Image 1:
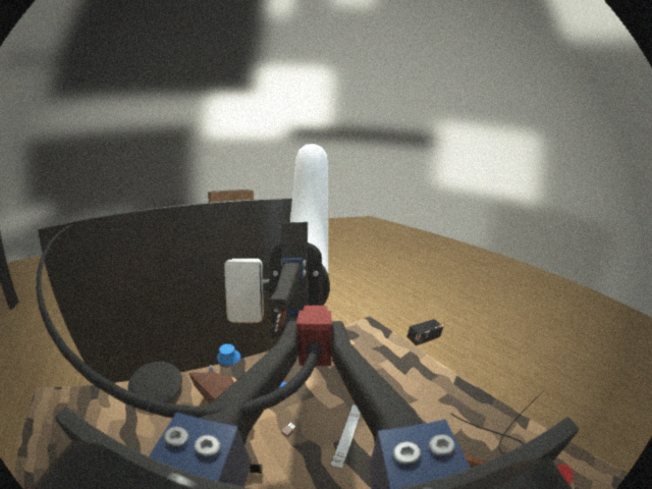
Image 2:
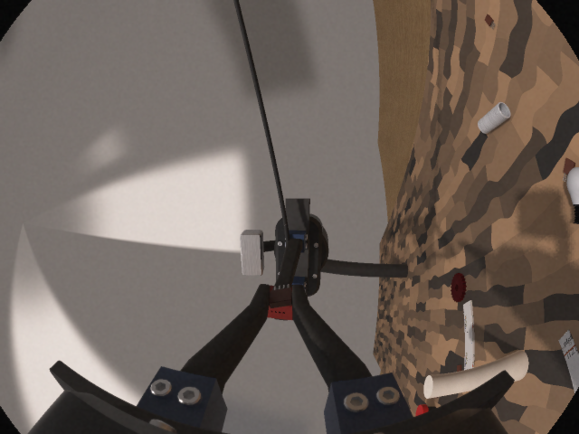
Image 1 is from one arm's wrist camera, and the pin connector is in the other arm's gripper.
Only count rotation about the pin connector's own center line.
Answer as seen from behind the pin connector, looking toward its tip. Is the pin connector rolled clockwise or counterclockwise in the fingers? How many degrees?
Counterclockwise, 12°

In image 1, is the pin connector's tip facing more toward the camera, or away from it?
Toward
